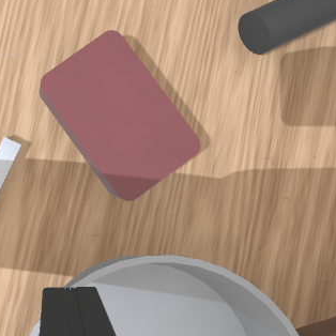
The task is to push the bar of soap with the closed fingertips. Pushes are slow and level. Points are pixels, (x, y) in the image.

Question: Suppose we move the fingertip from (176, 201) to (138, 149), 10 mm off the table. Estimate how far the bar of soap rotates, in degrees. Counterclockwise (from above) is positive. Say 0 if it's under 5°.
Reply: 0

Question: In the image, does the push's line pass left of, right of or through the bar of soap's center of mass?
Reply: Through it

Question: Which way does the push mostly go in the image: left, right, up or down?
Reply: up
